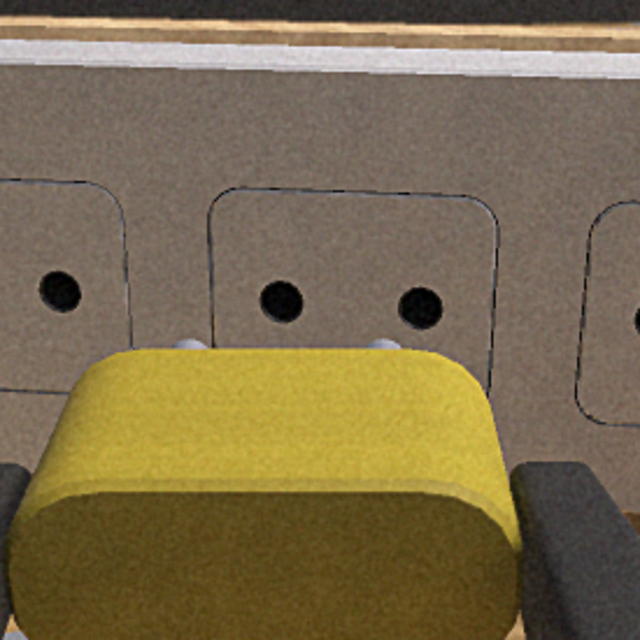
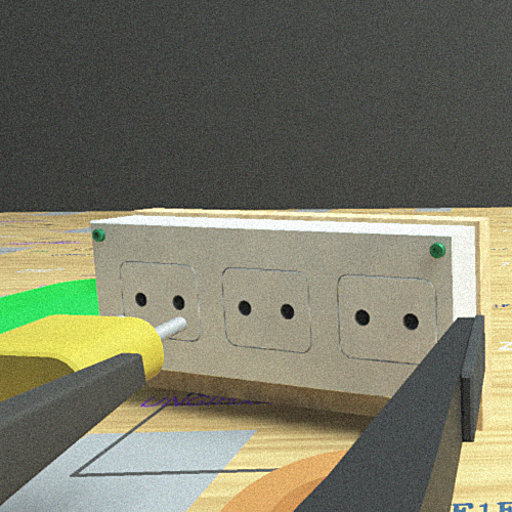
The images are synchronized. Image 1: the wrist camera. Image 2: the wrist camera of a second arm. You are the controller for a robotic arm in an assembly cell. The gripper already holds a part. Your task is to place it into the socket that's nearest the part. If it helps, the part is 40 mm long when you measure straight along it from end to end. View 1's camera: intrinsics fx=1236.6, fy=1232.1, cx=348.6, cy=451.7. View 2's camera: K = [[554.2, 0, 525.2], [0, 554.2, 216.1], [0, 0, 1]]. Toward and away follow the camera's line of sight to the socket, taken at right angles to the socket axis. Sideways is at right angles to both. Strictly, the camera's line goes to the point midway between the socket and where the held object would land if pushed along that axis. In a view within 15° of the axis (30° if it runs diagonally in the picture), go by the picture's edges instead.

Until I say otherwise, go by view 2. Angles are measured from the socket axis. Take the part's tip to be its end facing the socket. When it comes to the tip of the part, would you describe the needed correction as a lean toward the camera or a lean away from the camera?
Toward
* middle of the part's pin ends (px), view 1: (286, 357)
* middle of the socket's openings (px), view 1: (350, 305)
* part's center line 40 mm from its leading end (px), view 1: (263, 589)
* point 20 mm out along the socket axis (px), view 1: (328, 356)
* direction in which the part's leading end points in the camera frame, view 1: [0.00, -0.48, 0.88]
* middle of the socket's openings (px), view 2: (265, 309)
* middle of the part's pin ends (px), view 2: (151, 322)
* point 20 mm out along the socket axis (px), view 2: (224, 326)
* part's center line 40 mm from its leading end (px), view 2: (12, 388)
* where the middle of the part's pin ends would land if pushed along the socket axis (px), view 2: (263, 285)
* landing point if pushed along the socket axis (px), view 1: (348, 237)
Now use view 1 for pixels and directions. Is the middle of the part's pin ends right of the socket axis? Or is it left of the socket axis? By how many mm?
left, 4.1 mm
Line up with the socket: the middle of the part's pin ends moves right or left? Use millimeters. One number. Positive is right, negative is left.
4.1
